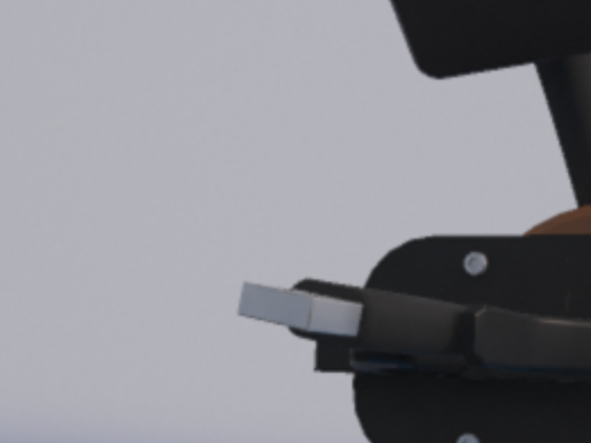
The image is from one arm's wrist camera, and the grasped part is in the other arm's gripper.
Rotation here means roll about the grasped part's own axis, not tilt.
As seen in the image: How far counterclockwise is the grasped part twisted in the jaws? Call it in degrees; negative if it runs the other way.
-10
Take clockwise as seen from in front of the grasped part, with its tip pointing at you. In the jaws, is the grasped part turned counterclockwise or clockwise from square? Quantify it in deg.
10° clockwise
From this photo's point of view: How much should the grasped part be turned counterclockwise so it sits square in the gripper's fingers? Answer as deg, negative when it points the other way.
10
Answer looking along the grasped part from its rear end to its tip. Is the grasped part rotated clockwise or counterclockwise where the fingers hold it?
Counterclockwise
